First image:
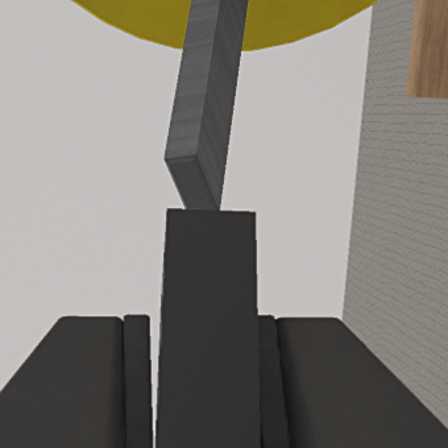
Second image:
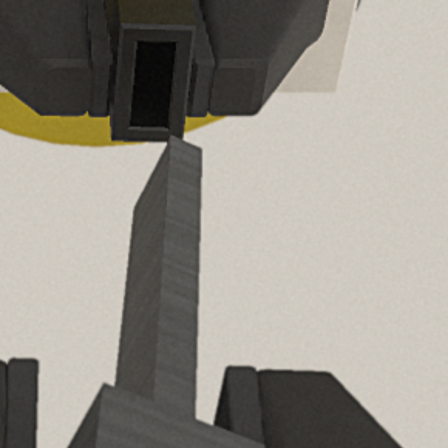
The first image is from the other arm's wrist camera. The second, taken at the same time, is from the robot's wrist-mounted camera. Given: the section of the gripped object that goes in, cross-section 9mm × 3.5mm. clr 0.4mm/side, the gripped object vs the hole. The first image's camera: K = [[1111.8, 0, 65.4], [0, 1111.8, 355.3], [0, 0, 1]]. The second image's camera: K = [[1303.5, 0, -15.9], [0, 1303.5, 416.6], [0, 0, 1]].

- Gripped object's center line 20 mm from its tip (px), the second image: [160, 279]
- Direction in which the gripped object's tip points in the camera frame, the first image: [-0.18, 0.82, -0.54]
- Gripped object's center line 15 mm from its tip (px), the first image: [207, 89]
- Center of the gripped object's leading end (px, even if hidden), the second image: [167, 176]
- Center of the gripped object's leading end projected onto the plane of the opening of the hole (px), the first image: [189, 281]
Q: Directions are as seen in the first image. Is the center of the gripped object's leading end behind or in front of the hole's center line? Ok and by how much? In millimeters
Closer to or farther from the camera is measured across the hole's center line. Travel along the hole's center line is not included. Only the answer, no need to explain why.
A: 4.3 mm behind
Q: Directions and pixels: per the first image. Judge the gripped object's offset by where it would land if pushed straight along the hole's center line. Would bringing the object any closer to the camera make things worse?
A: No
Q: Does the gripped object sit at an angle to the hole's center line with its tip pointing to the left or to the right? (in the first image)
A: Left
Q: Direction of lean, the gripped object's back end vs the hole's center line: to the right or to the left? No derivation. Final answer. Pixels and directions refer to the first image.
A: Right
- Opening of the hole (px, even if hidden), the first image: [205, 254]
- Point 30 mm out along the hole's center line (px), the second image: [171, 227]
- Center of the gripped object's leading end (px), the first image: [191, 189]
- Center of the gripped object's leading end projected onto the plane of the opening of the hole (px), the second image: [160, 124]
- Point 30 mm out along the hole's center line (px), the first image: [208, 40]
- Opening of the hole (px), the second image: [152, 86]
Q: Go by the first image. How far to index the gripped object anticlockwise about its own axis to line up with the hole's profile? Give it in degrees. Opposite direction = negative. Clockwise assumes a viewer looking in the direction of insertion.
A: 20
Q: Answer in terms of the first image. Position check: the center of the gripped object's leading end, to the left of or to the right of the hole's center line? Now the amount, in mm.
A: 1.5 mm left
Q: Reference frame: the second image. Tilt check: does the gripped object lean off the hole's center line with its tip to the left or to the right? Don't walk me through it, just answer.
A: Right
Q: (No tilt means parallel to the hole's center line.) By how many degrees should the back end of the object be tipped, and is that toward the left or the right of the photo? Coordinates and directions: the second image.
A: 5°, toward the right.
